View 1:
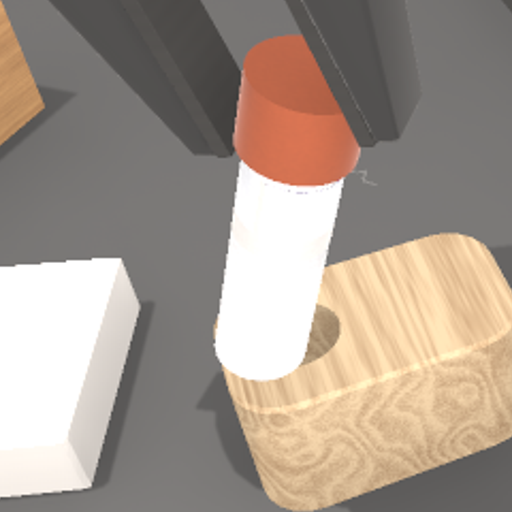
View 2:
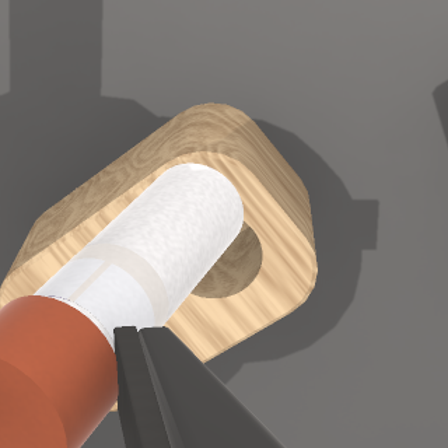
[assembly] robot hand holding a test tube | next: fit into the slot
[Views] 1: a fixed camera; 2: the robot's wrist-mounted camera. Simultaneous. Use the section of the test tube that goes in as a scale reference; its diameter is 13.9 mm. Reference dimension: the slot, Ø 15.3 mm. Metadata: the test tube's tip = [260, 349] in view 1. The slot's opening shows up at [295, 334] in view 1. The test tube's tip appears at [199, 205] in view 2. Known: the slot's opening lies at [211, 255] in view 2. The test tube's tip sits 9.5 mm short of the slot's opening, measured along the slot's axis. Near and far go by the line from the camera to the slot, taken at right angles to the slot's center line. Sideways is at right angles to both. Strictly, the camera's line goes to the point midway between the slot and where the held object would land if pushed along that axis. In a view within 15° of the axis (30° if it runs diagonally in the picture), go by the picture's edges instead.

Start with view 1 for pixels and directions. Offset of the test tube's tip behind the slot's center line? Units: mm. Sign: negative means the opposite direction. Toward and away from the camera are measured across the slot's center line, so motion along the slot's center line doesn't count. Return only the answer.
-10.7
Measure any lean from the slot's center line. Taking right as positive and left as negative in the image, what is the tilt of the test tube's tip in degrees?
-17°
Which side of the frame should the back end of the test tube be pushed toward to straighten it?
Left
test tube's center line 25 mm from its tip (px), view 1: [279, 241]
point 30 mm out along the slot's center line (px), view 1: [258, 203]
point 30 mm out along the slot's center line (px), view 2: [201, 348]
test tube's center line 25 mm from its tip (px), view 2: [125, 283]
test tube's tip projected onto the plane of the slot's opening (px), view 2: [202, 182]
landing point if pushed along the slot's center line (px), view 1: [272, 388]
